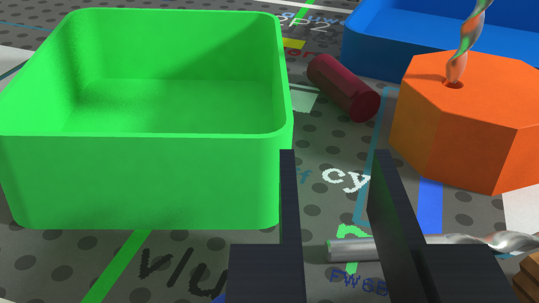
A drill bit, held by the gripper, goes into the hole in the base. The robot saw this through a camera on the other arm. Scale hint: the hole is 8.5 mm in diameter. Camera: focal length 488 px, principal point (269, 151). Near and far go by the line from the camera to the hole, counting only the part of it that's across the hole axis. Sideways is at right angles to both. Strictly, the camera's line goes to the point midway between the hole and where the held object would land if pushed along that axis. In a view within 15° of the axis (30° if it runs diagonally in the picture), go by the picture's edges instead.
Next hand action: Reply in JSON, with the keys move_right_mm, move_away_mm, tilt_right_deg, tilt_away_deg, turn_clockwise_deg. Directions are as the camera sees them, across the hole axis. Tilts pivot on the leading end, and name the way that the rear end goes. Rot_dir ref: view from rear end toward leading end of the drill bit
{"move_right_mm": 1.4, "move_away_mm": -3.2, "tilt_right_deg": -5, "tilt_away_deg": 18, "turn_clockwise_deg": 0}
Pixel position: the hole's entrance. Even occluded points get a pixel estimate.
(452, 83)
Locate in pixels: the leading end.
(450, 76)
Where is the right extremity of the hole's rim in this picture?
(462, 85)
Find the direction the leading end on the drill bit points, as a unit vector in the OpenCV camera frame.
[0.00, 0.58, 0.81]
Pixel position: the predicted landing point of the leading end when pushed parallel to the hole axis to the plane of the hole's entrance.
(449, 79)
